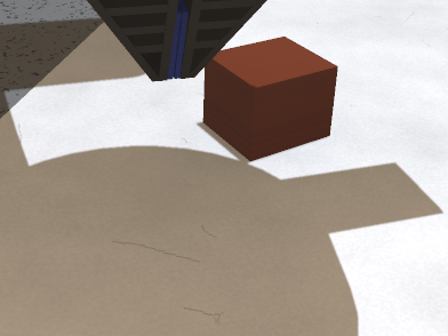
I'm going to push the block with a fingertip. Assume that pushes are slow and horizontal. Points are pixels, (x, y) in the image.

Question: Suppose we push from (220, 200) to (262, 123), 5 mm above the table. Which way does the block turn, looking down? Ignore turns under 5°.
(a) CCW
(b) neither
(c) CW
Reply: b
